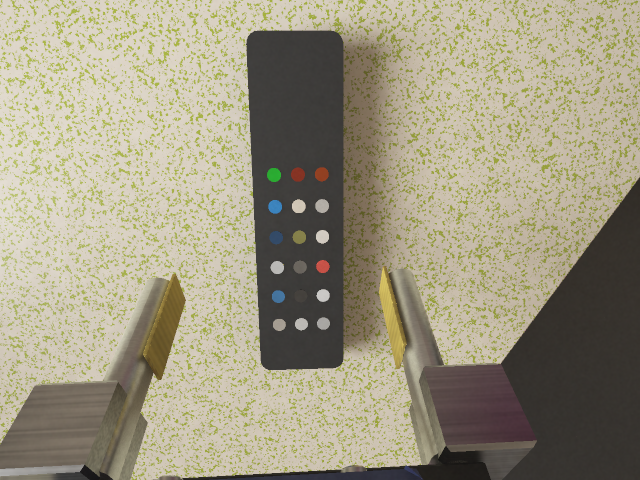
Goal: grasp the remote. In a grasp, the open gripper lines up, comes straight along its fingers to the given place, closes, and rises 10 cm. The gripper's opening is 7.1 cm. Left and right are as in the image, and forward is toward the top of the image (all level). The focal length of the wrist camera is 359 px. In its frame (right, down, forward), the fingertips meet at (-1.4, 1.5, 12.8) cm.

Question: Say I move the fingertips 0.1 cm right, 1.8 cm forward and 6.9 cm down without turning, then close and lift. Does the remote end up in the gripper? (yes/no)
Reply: yes

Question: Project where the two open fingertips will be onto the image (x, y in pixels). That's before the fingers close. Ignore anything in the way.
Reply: (224, 214) and (357, 210)

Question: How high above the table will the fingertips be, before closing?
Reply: 1.0 cm

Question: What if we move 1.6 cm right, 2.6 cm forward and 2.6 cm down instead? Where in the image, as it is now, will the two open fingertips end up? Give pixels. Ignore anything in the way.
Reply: (236, 206) and (406, 201)

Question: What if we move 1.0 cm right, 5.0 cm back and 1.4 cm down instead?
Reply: (224, 390) and (392, 382)

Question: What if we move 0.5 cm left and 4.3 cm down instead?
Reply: (200, 259) and (350, 253)

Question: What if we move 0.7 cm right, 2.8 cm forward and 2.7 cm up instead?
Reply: (166, 216) and (428, 208)

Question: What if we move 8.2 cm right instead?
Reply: (411, 284) and (602, 277)

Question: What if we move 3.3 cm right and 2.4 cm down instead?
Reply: (280, 268) and (446, 262)
